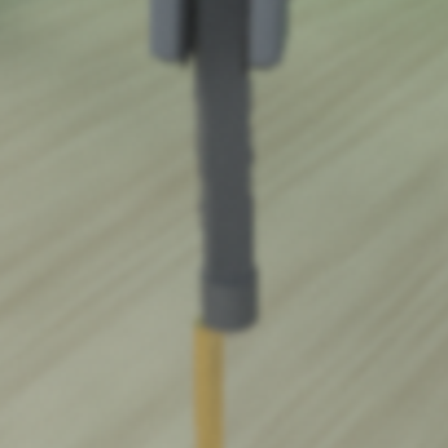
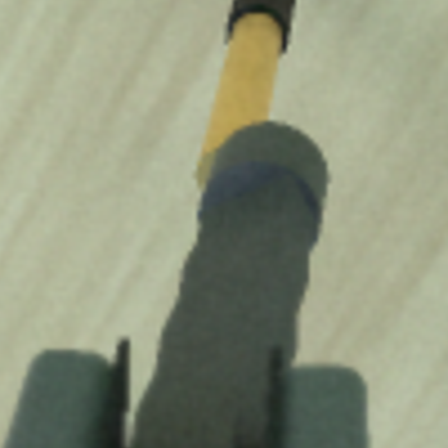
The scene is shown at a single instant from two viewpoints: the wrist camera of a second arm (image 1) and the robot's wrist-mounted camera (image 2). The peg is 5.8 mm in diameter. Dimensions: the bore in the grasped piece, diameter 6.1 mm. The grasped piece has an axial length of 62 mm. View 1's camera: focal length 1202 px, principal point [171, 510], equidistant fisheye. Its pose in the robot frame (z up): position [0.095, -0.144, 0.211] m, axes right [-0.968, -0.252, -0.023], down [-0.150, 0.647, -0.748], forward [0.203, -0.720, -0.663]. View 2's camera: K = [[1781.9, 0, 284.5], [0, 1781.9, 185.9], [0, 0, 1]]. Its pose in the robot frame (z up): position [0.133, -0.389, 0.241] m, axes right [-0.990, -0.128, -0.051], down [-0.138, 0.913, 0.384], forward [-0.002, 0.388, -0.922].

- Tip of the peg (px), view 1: [208, 321]
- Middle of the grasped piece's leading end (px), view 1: [230, 319]
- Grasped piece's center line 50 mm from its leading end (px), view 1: [221, 60]
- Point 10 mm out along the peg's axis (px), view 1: [208, 274]
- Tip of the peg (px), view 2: [227, 176]
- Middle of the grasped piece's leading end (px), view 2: [270, 175]
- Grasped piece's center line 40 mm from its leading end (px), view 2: [218, 384]
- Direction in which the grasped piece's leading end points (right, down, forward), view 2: [0.08, -0.37, 0.92]
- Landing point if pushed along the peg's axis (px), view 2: [270, 173]
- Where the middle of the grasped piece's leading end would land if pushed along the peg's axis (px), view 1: [230, 321]
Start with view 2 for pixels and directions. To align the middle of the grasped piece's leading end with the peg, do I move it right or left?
Left
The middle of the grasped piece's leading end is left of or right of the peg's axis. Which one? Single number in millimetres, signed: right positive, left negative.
3.9
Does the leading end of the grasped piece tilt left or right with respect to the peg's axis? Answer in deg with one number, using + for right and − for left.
2
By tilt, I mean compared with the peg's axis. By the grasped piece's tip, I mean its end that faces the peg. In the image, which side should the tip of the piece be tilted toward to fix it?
Left
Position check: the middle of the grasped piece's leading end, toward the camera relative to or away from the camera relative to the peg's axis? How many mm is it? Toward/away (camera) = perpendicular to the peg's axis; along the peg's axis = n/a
Toward, 1.1 mm
